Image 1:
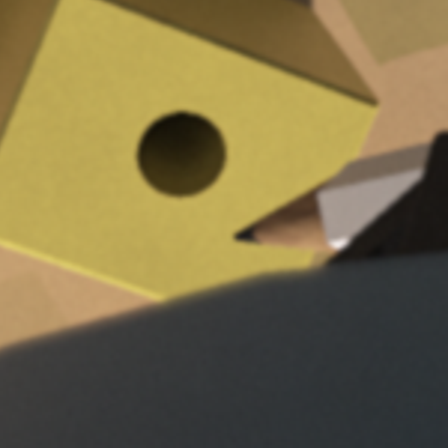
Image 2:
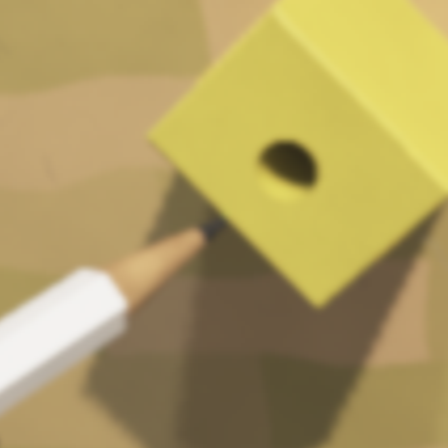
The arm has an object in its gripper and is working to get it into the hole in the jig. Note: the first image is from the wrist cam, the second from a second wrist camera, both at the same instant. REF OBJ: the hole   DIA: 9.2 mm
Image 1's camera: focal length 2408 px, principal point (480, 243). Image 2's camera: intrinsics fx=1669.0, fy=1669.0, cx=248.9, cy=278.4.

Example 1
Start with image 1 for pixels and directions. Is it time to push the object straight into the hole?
No. Tilt the object's rear end 30° left and 14° to the far side, pivoting on its leading end. Shift the object 2 mm left and 2 mm to the near side. Then guide it straight in.
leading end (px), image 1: (237, 237)
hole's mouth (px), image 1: (181, 154)
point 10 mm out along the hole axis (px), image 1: (193, 183)
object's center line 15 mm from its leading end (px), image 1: (323, 218)
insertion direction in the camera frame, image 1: [-0.23, -0.32, 0.92]
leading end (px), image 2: (226, 219)
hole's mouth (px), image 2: (287, 170)
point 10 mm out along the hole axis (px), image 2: (268, 196)
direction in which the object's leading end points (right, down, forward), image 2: [0.70, -0.48, 0.52]
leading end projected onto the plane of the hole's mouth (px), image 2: (273, 155)
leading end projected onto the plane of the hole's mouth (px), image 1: (206, 164)
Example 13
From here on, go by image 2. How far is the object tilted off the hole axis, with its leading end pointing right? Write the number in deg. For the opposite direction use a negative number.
+30
